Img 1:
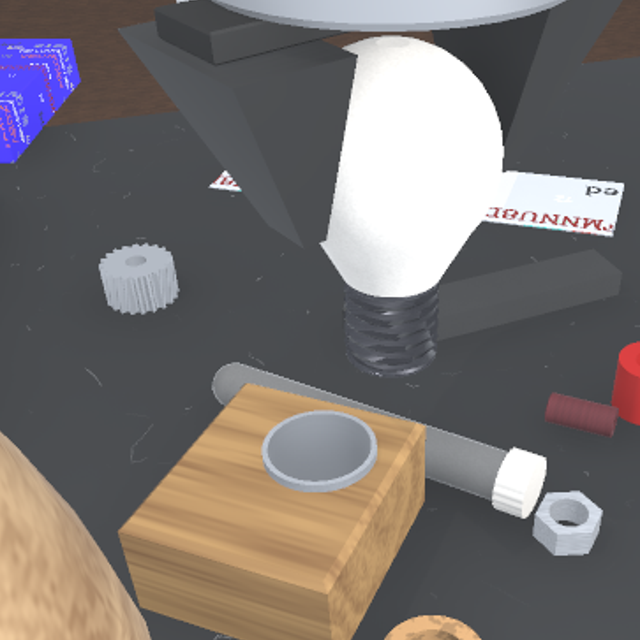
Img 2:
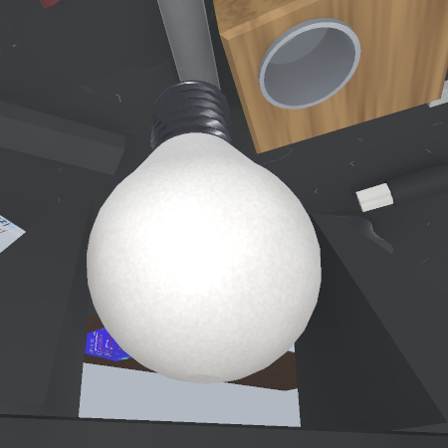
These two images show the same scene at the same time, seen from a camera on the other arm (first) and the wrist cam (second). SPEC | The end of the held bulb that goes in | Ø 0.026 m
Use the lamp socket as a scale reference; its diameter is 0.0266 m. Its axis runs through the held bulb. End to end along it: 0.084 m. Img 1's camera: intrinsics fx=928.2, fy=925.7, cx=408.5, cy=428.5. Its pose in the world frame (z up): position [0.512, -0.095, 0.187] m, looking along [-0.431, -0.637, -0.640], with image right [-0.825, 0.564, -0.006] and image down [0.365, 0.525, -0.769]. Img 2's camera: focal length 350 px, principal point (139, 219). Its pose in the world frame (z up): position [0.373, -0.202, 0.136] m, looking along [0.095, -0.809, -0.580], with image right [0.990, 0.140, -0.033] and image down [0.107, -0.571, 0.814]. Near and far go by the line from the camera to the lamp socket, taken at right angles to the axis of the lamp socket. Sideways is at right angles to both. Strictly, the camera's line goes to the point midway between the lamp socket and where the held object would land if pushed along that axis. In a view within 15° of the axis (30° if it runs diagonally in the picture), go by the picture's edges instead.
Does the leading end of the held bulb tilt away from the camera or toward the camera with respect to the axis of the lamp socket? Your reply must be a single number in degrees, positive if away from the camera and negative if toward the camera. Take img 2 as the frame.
1.2

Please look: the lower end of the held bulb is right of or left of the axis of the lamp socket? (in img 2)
left

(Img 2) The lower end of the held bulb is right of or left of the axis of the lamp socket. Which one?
left

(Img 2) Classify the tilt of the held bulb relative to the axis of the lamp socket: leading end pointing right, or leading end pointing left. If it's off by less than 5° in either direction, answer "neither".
neither
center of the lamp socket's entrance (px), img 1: (319, 446)
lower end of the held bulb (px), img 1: (391, 352)
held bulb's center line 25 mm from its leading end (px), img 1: (391, 274)
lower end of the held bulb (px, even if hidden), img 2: (189, 112)
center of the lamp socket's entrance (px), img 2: (307, 70)
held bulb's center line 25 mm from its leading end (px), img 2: (192, 165)
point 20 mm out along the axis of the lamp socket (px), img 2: (325, 110)
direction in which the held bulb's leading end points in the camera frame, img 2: [0.05, -0.81, 0.59]
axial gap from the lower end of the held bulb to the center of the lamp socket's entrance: 5.3 mm
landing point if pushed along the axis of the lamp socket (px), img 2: (189, 102)
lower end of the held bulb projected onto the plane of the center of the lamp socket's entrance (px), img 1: (391, 368)
